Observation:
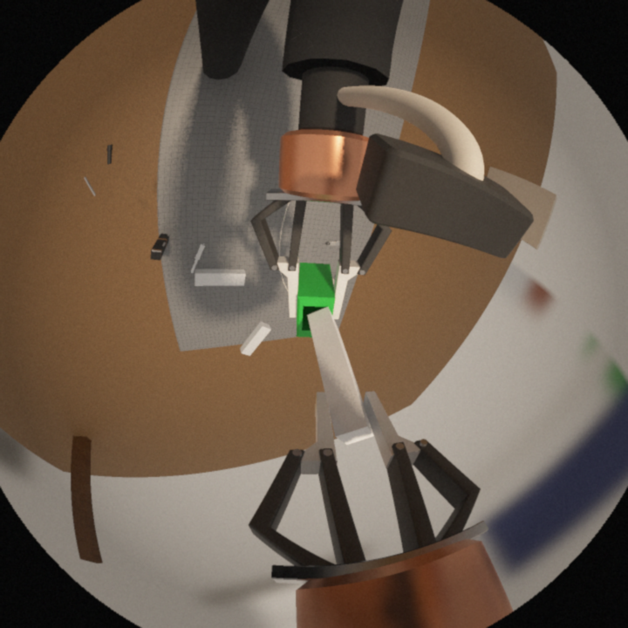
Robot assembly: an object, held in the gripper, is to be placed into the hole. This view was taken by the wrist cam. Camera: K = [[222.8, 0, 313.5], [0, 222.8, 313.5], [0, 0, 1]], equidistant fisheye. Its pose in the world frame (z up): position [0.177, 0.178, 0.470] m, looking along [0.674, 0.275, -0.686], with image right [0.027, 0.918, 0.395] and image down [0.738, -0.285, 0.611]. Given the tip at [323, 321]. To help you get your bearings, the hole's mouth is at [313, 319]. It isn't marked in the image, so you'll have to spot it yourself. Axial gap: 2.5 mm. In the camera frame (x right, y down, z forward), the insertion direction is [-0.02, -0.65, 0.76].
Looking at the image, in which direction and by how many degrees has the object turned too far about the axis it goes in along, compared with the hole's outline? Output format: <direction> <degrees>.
counterclockwise 25
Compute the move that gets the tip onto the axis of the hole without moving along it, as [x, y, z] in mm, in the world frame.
[-1.3, -8.5, -3.5]
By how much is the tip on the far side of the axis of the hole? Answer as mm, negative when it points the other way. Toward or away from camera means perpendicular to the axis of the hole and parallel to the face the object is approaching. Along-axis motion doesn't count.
+2
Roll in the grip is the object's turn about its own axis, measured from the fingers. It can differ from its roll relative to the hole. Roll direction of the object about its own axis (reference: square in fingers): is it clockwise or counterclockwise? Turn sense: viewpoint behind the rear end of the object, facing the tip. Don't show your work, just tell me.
Counterclockwise
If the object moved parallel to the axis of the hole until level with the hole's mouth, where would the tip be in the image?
[323, 319]
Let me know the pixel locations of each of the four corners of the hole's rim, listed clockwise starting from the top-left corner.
[303, 305], [326, 306], [323, 331], [301, 330]
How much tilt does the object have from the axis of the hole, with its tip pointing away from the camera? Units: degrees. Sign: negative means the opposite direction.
-1
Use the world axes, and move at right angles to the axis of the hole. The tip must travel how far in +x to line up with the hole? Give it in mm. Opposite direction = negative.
-1
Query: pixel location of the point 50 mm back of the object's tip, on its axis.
[335, 363]
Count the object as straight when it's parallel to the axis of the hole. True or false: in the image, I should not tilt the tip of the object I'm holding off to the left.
True
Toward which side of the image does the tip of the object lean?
Left
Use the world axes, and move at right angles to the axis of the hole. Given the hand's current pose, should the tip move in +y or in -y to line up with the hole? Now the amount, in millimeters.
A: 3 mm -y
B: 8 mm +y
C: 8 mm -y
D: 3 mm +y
C
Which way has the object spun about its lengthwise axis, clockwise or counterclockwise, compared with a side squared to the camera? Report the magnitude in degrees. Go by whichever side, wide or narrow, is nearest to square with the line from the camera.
Counterclockwise, 8°
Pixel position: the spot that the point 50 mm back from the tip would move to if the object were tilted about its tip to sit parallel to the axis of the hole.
[326, 363]
